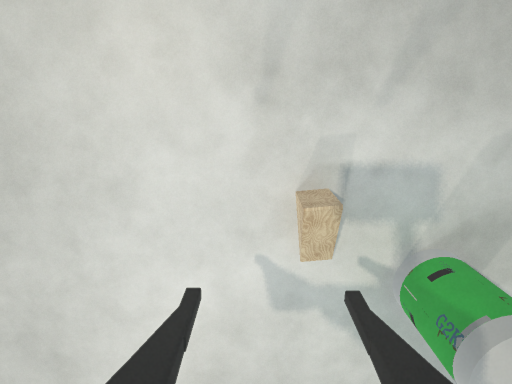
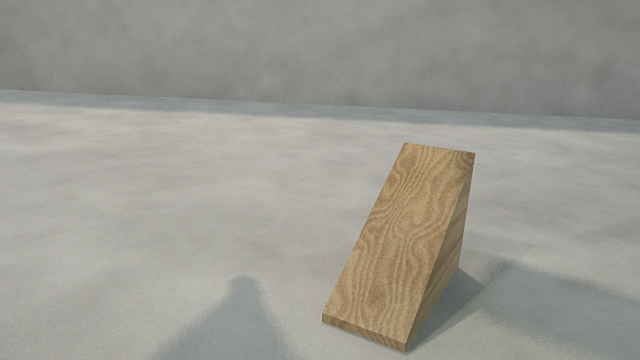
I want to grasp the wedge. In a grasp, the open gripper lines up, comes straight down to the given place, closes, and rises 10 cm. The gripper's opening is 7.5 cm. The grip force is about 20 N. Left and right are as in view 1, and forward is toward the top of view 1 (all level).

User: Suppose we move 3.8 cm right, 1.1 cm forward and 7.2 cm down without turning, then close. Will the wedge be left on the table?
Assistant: No.
